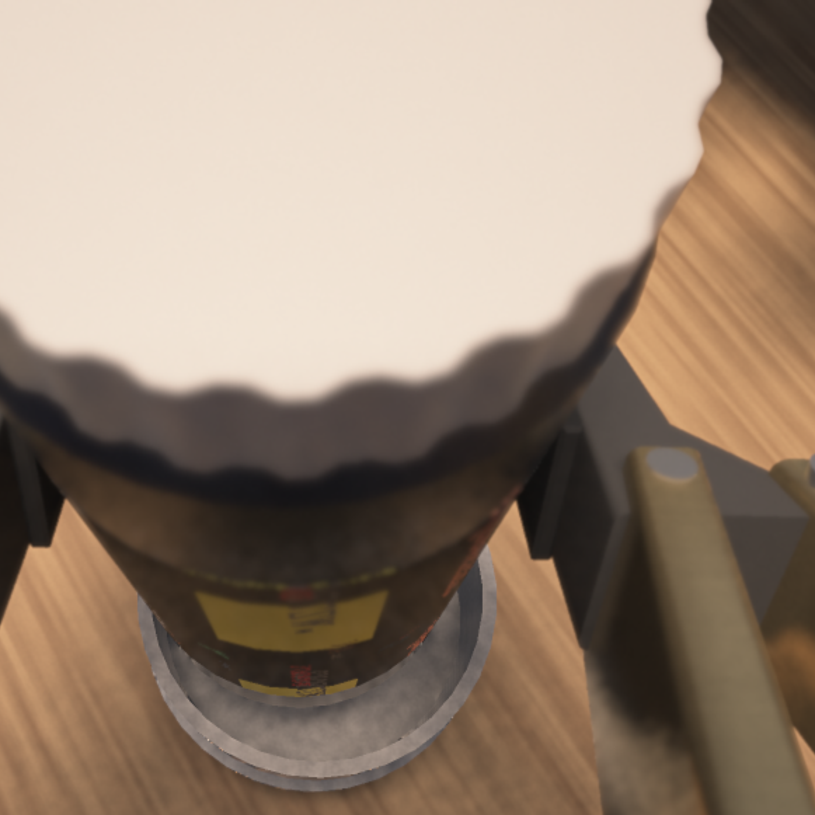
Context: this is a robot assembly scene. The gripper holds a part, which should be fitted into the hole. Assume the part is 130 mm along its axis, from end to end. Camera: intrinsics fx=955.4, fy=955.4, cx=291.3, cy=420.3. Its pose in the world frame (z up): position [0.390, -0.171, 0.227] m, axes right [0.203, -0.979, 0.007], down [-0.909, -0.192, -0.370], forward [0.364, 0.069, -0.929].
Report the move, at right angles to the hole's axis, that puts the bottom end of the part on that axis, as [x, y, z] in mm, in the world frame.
[-3.4, -4.2, 0.0]
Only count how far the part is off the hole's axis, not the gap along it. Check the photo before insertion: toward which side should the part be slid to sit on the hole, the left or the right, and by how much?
The right, 3 mm
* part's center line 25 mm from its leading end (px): (297, 517)
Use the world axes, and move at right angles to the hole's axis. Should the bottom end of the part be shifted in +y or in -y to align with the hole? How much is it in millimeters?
4 mm -y
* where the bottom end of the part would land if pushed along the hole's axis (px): (298, 564)
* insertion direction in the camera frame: [-0.01, 0.37, 0.93]
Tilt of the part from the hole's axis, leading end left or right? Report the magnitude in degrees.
1 deg right
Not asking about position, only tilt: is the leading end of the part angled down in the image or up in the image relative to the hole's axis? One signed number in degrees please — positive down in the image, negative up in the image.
1
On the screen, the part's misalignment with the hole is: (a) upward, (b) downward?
(a) upward
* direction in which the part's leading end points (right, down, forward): [0.02, 0.39, 0.92]
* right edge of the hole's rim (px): (482, 586)
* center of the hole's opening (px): (316, 585)
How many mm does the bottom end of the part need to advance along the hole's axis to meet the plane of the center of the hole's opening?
Hard to tell when looking along the axis: about 0 to 14 mm. A look from the side would settle it.
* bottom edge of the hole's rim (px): (318, 761)
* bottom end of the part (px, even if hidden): (299, 556)
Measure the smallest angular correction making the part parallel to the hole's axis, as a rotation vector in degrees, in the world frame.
[2, -1, 0]
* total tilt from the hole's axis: 2 deg
